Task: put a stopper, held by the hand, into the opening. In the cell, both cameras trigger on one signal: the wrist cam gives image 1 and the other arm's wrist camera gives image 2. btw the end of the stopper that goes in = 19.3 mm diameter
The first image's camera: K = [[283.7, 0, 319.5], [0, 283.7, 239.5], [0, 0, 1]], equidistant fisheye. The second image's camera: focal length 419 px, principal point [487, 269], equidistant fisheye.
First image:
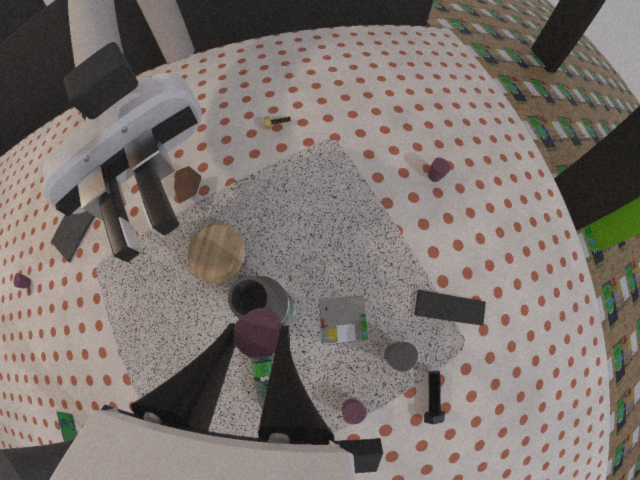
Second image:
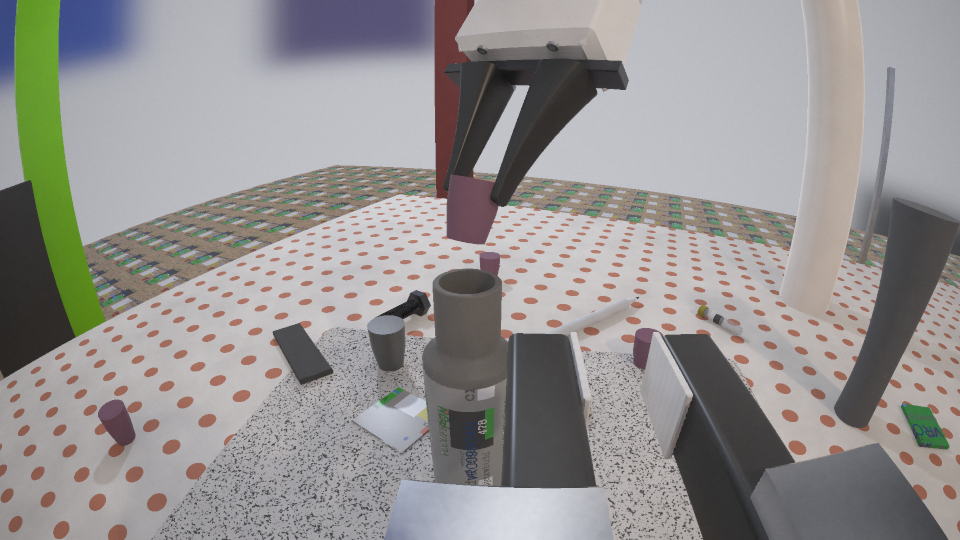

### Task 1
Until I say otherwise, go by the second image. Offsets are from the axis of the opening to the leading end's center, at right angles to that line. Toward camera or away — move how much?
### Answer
17.3 mm toward the camera.
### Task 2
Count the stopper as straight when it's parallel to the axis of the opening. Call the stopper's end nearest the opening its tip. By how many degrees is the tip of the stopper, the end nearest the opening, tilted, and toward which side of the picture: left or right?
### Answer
11° to the left
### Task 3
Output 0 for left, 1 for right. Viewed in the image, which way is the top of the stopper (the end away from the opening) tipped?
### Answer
1
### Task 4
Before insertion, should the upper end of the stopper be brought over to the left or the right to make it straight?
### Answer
left
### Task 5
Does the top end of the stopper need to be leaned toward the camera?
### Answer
Yes
